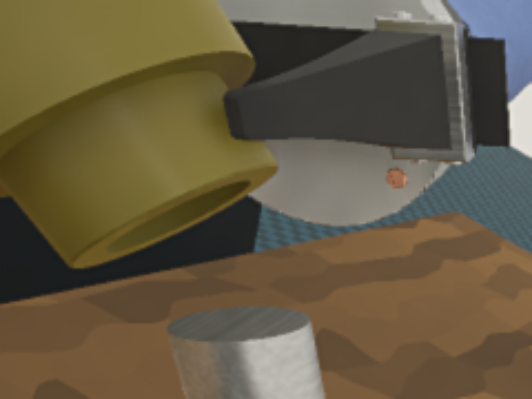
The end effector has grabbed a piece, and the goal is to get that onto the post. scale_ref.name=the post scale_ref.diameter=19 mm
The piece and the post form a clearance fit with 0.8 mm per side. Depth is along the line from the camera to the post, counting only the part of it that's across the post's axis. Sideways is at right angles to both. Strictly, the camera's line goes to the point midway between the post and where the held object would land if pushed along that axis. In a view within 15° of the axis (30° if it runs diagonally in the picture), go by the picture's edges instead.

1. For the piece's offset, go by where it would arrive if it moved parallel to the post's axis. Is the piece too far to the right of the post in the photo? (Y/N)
N
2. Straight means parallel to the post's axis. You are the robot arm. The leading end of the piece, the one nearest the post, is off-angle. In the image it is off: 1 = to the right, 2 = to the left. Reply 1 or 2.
1
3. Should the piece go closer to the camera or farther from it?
Farther
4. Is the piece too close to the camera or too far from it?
Too close
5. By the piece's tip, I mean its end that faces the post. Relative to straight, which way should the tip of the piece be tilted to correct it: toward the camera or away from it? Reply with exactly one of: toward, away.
away
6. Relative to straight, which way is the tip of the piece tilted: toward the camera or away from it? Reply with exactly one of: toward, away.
toward
